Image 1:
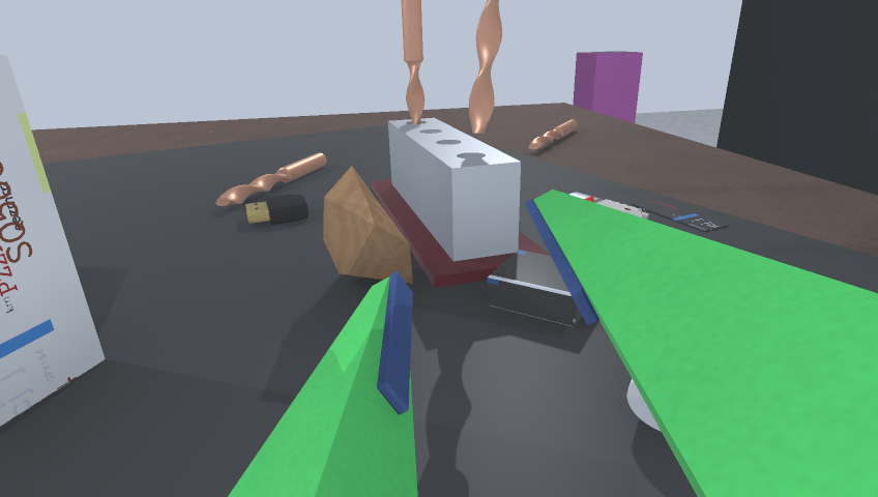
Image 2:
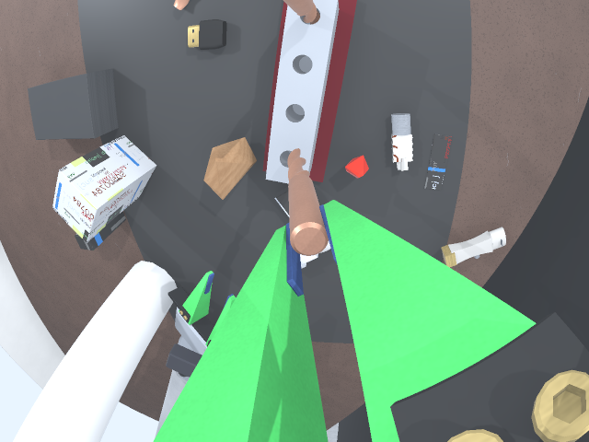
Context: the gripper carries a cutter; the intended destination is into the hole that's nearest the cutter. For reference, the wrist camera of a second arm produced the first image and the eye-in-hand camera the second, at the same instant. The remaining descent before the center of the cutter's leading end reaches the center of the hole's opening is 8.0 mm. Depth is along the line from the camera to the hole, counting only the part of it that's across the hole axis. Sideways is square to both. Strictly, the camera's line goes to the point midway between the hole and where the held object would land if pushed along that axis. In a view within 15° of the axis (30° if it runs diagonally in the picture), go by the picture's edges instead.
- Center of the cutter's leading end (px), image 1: [478, 133]
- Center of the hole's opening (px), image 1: [471, 155]
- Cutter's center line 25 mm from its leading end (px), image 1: [484, 74]
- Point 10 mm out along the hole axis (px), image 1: [470, 132]
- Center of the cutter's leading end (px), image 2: [295, 156]
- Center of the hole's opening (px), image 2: [288, 159]
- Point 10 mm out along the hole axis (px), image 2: [285, 164]
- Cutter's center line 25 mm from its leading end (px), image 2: [297, 165]
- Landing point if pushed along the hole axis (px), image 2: [297, 152]
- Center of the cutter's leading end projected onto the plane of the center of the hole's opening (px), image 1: [478, 151]
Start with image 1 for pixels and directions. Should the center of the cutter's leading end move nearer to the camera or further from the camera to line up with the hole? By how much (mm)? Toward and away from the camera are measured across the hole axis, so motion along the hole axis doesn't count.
7.6 mm nearer
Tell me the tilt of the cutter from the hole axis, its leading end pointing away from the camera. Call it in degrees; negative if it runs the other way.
-11
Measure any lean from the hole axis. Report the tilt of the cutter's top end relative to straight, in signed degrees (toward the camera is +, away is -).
-11°
